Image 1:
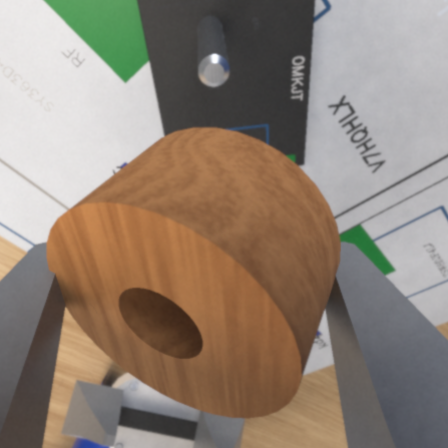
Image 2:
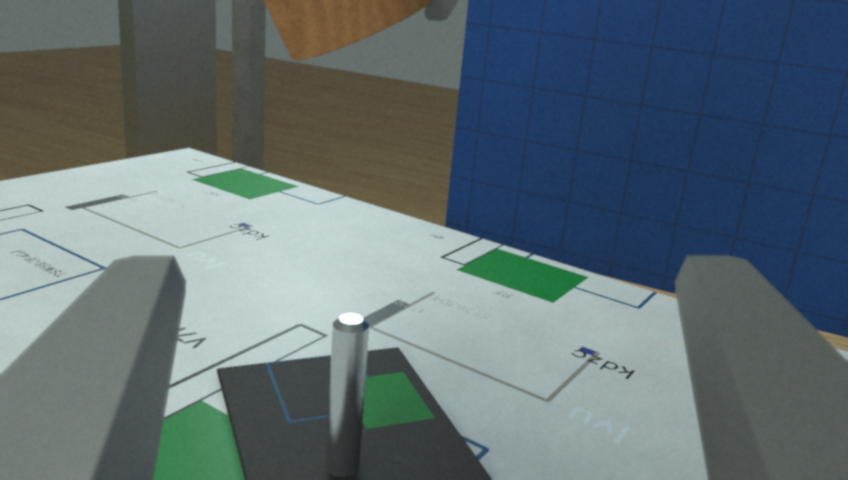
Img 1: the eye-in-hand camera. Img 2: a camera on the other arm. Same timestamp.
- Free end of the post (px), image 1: (214, 73)
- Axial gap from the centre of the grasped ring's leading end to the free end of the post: 80.2 mm
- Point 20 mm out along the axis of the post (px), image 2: (355, 253)
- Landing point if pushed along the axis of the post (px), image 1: (210, 68)
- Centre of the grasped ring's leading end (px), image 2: (363, 27)
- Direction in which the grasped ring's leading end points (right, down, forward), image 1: [0.46, -0.57, 0.68]
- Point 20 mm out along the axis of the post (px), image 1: (216, 98)
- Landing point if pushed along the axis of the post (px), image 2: (346, 316)
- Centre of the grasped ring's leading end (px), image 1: (224, 233)

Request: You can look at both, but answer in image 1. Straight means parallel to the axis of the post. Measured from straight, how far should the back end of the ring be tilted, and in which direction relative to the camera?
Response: 6°, away from the camera

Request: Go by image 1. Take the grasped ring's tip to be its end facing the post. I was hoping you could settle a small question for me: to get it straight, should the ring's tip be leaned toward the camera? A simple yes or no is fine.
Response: Yes
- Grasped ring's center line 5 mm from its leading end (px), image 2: (354, 8)
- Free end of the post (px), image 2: (351, 318)

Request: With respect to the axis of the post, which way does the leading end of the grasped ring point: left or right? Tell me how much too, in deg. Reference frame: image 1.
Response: Right, 27°

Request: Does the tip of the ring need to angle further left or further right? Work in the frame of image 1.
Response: Further left
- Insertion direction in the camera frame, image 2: [-0.09, 0.94, 0.34]

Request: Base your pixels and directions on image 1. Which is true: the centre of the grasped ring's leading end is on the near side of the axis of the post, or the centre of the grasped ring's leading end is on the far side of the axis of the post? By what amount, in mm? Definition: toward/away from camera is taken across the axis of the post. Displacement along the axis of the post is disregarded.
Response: Near side, 1.7 mm

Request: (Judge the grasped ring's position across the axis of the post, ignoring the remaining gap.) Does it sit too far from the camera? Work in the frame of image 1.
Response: No.

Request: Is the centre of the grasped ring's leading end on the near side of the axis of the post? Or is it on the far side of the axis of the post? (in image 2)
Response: Far side
